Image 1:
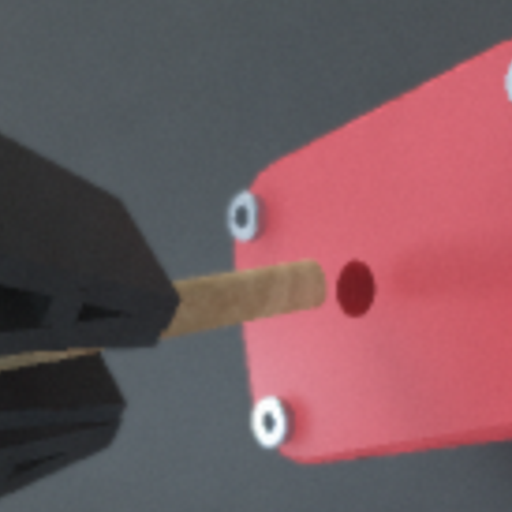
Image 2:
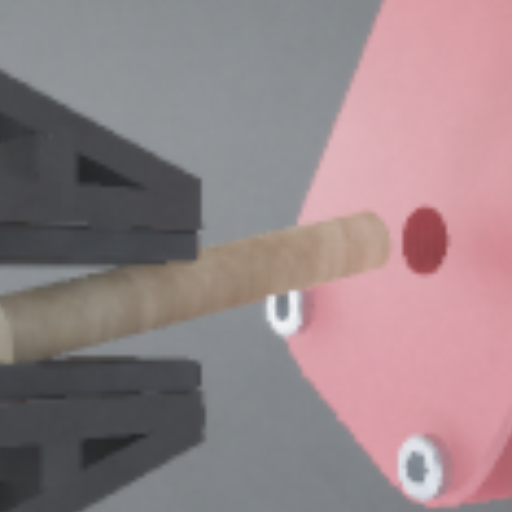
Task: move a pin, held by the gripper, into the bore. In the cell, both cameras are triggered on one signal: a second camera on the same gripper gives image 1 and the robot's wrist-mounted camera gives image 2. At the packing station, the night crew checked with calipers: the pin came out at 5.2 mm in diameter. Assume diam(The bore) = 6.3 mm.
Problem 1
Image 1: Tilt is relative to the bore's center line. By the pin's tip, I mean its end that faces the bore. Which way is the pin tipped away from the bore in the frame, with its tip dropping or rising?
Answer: rising
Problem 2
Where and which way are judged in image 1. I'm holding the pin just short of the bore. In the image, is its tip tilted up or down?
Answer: Up
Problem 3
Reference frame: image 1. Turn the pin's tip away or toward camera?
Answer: away
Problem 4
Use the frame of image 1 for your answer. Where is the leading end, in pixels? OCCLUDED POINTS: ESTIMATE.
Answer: [313, 283]
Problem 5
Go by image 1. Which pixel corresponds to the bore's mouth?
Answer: [355, 289]
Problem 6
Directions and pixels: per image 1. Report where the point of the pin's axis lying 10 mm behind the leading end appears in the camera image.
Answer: [229, 298]
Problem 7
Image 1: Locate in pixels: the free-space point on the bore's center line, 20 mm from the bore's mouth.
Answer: [199, 286]
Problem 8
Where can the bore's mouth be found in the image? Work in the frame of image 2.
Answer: [424, 241]
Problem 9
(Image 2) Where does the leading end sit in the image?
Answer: [371, 240]
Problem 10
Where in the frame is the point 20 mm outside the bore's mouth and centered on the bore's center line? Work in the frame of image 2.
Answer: [232, 234]
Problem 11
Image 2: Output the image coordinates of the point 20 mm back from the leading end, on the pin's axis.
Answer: [174, 289]
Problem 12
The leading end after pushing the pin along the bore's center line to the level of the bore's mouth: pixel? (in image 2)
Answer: [418, 241]
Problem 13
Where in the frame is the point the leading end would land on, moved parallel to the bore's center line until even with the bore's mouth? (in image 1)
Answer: [351, 284]
